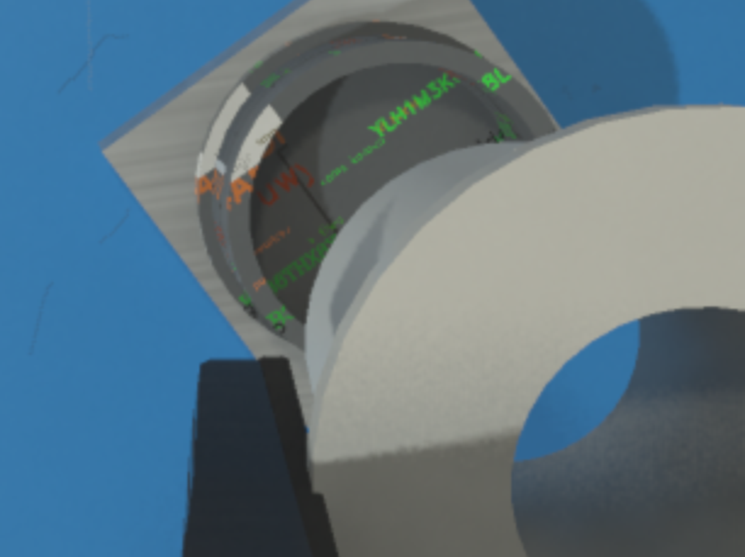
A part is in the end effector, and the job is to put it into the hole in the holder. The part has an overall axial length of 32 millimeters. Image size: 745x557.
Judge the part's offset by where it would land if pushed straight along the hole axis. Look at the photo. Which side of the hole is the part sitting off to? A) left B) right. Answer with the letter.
A
